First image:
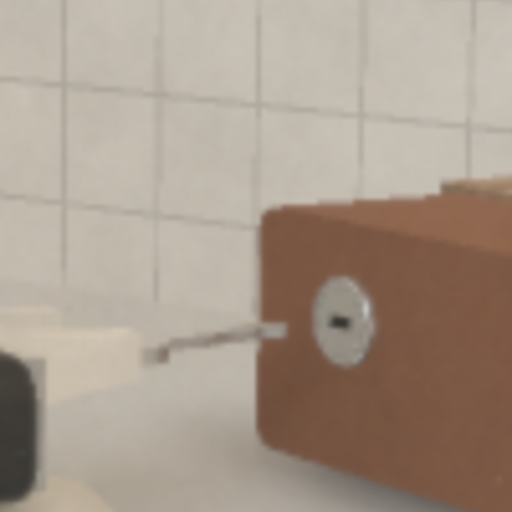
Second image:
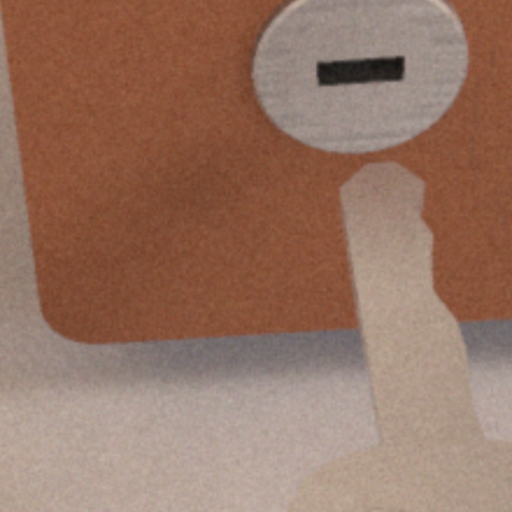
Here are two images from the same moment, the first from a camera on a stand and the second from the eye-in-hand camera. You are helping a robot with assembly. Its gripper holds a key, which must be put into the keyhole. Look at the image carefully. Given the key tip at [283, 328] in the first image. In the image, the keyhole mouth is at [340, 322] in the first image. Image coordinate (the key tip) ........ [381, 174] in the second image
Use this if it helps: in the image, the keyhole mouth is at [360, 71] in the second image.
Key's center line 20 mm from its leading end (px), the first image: [205, 337]
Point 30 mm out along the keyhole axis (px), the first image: [226, 335]
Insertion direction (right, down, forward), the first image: [0.70, -0.10, 0.71]
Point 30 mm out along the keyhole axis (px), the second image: [404, 290]
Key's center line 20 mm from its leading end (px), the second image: [413, 335]
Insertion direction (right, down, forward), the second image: [0.02, -0.63, 0.78]
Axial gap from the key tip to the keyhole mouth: 15.2 mm
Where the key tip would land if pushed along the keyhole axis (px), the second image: [360, 70]
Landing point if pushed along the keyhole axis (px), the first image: [340, 322]

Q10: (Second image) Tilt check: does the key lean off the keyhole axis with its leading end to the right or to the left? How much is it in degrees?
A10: 0°

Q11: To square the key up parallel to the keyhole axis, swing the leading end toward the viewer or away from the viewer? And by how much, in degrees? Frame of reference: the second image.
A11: 0°
